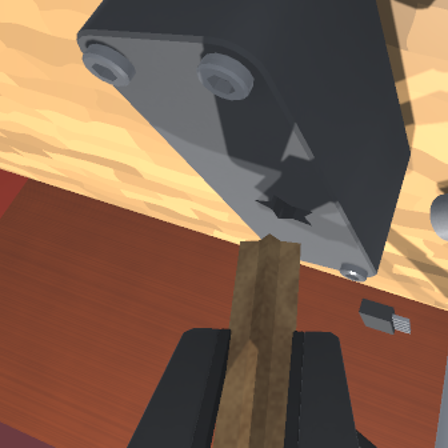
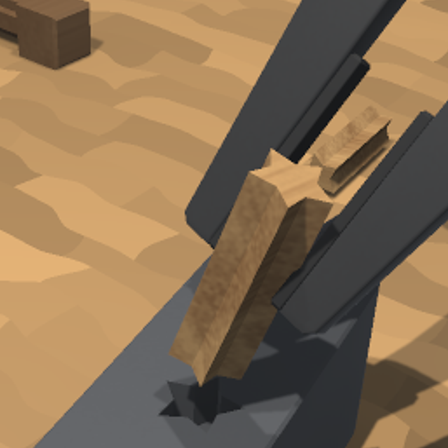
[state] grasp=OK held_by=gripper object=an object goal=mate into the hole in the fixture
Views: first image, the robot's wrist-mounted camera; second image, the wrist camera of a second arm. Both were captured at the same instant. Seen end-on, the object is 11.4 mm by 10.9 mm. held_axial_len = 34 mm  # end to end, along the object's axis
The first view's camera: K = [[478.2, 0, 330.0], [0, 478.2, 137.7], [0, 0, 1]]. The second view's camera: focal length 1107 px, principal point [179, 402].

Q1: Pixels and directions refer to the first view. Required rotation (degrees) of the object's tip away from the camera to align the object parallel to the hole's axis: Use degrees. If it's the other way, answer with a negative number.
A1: -9
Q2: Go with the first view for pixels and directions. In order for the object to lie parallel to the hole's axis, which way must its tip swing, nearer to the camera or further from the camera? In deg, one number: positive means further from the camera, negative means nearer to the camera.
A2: -9
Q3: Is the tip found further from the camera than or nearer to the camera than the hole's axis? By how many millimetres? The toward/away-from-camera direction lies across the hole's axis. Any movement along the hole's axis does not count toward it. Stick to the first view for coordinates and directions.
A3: 1.1 mm nearer
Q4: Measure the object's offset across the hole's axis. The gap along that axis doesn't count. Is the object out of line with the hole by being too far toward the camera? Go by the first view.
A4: Yes
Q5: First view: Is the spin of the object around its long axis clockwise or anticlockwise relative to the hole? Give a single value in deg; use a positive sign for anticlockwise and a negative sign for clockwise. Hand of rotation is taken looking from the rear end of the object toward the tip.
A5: -17
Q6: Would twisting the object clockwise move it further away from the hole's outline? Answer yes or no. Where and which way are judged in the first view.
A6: Yes
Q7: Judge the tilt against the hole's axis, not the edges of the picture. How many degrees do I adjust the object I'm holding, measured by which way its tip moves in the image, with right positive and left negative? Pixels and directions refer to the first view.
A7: 16°
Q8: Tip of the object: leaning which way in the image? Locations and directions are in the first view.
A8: Left
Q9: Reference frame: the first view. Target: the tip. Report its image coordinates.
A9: [271, 246]
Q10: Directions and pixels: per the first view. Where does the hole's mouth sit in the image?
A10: [286, 210]
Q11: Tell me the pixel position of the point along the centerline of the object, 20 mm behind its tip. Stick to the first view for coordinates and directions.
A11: [260, 359]
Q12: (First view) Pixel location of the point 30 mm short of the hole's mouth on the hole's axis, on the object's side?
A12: [223, 366]
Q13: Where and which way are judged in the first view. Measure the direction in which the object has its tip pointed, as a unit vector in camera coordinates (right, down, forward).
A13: [0.02, -0.82, 0.57]
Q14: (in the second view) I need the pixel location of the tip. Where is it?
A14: [206, 358]
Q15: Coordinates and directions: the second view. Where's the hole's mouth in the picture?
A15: [198, 402]
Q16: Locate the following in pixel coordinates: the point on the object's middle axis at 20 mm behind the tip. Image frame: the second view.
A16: [253, 261]
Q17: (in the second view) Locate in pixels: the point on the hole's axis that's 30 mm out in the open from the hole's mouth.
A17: [206, 232]
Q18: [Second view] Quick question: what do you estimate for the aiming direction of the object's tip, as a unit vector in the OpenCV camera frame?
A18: [-0.30, 0.63, 0.72]
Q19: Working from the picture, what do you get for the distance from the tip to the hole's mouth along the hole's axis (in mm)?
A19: 8.0
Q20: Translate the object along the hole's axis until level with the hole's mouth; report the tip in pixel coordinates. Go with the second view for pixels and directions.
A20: [204, 399]
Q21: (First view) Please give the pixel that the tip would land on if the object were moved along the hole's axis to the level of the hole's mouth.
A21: [286, 208]
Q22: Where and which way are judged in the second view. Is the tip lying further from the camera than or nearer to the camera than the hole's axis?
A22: further
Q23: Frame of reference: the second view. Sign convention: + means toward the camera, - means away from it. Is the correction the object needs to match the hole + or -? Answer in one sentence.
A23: The correction is +.
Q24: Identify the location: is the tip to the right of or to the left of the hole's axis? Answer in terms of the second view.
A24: right
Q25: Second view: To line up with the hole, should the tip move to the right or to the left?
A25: left
